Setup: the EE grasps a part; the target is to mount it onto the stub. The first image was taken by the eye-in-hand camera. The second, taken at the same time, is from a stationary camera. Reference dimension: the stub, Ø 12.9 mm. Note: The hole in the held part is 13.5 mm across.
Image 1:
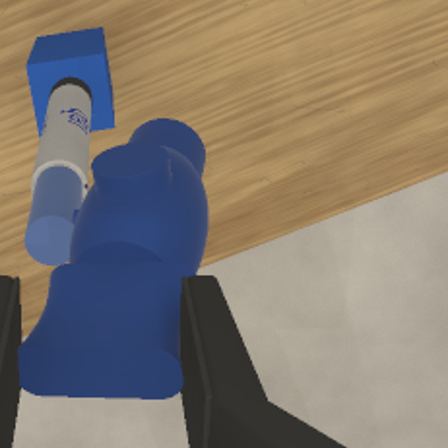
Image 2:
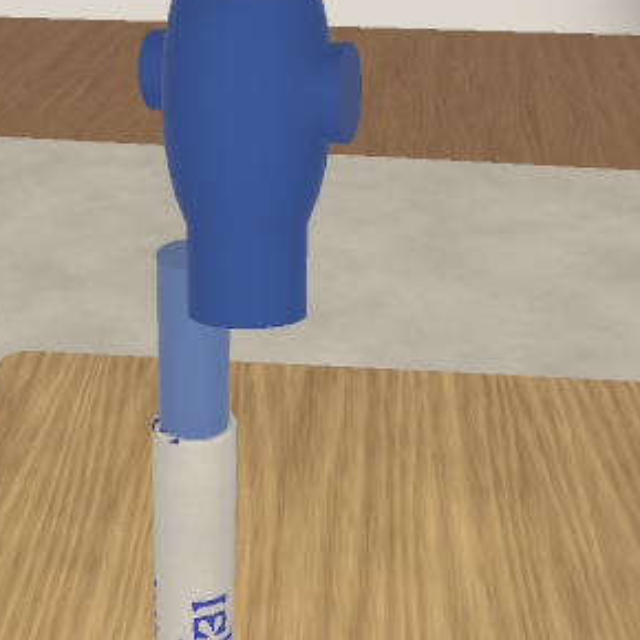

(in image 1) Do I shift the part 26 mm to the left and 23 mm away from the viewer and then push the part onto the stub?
Not yet. Swing the part's tail end 13 deg to the right and 7 deg toward the viewer, pivoting on its leading end. Then make that move, and guide it straight on.
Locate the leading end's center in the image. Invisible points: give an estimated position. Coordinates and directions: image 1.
x=166, y=154
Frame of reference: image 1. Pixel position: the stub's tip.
x=52, y=240
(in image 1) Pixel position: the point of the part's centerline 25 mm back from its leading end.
x=147, y=211
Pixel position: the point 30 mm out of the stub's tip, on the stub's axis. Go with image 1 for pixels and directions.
x=43, y=305
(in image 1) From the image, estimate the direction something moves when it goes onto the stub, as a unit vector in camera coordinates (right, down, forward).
[0.00, -0.34, 0.94]
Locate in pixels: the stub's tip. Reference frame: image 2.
x=193, y=253
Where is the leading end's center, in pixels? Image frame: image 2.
x=246, y=315
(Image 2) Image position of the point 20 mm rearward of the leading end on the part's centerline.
x=246, y=178
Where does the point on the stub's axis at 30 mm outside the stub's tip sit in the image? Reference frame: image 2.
x=192, y=84
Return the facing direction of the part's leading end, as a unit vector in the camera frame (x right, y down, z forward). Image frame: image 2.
[0.02, 0.98, 0.20]
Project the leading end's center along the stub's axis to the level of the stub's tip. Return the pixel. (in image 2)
x=246, y=349
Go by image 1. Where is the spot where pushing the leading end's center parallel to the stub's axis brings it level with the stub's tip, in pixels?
x=164, y=145
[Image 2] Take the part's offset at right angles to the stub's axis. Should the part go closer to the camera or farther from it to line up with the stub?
Farther
